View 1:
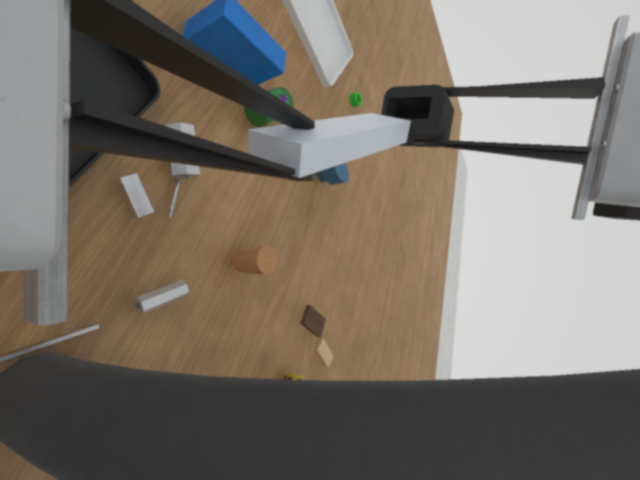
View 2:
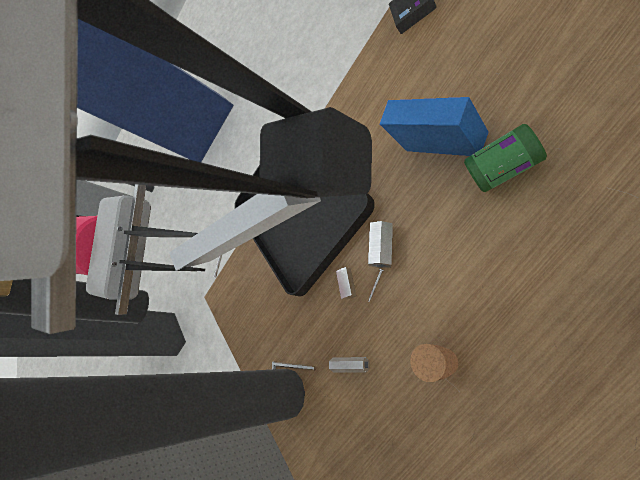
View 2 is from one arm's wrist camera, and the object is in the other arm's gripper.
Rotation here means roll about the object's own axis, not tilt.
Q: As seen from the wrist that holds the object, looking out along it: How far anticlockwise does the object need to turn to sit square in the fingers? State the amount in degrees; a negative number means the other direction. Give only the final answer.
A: 19.3
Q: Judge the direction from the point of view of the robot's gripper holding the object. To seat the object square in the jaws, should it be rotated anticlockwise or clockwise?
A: anticlockwise
